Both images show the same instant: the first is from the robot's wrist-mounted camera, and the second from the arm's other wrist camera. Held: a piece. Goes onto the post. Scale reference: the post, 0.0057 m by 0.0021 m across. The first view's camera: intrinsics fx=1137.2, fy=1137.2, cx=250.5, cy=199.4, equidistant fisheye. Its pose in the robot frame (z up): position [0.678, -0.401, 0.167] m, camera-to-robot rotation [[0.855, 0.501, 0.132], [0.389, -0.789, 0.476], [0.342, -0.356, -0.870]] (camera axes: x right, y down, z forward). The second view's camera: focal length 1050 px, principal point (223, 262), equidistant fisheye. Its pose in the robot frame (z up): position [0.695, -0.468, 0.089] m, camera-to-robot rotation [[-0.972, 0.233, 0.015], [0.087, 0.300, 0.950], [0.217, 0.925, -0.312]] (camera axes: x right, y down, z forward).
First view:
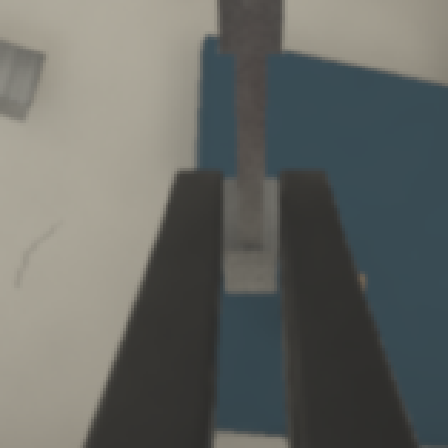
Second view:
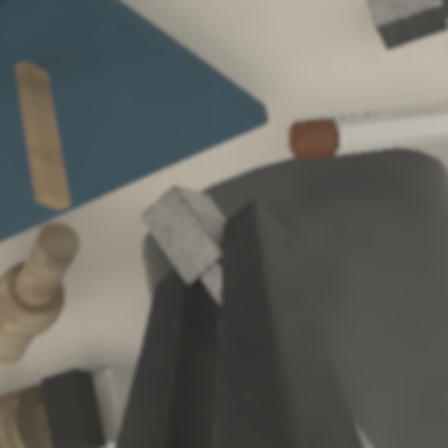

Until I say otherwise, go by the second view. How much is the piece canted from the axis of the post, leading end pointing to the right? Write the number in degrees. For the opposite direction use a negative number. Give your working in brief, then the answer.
Leading end at (174, 204)
10 mm back along its center line: (215, 261)
If it were straight, that would be at (189, 273)
The difference has a component of 27.3 px to the right
At about 7.58 px/mm, that's 27.3 / 7.58 = 3.6 mm
Its tail end leans asin(3.6 / 10) = 21° that way, so its leading end points to the left
Answer: -21

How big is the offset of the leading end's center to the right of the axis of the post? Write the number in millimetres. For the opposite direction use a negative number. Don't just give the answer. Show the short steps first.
Leading end at (174, 204), post at (53, 203)
Gap along the axis ≈ 7.6 mm
Pushed straight on, it lands at (162, 153)
Its miss has a component of 116.7 px to the right
Scale that way ≈ 7.08 px/mm
Offset = 116.7 / 7.08 = 16.5 mm
Answer: 16.5

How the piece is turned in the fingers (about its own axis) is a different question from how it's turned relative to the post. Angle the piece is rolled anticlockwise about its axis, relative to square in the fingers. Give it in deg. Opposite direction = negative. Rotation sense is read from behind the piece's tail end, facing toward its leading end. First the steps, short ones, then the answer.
Across its leading end, its midline runs from (156, 220) to (191, 188)
Square in the fingers, that would run from (156, 220) to (191, 188)
So it's rolled about 0°
Answer: 0

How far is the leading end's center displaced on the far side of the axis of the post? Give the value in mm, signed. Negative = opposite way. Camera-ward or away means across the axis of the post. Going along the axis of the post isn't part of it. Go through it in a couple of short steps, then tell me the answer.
The second view: leading end at (174, 204), post at (53, 203)
The first view: leading end at (251, 258), post at (358, 292)
Let g be the gap along the axis, d the offset away from the second view's camera, and s the offset to the right in the second view
s ≈ 16.5 mm
In the second view it looks 3.0 mm out along the axis: 0.92 g + 0.39 d - 0.02 s = 3.0
In the first view it looks -9.1 mm out along the axis: 0.51 g + 0.79 d - 0.34 s = -9.1
Solving: g = 7.6 mm, d = -9.3 mm
Answer: -9.3
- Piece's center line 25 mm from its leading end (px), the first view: (251, 155)
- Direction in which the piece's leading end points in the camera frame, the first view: [0.00, 0.50, 0.87]
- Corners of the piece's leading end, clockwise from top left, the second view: (138, 216), (174, 183), (207, 193), (173, 224)
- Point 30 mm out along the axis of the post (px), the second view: (90, 404)
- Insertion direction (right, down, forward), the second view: [-0.22, -0.92, 0.31]
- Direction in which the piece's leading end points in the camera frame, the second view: [-0.56, -0.77, 0.31]
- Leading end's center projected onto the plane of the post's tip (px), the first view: (231, 275)
